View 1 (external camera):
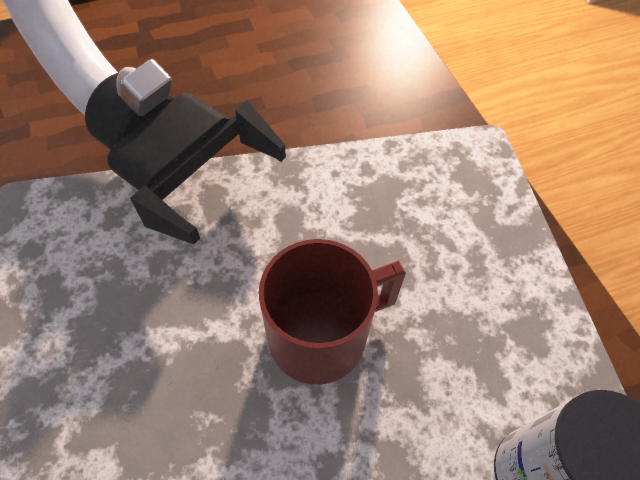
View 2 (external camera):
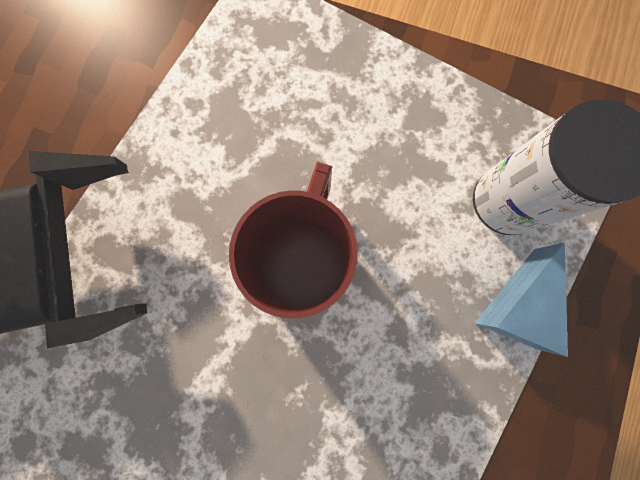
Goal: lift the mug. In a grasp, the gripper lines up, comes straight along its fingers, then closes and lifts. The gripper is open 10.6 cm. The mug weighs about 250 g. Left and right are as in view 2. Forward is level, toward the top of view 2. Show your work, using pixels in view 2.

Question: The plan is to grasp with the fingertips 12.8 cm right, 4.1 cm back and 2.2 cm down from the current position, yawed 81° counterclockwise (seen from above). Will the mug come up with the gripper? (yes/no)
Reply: Open fingertips: (234, 292) and (366, 286)
Their height above the table: 4.0 cm
Way in: clear.
The fingers overlap it by 2.0 cm from their tips.
They meet a corner or a slope.
That's too steep for friction to hold.
Answer: no
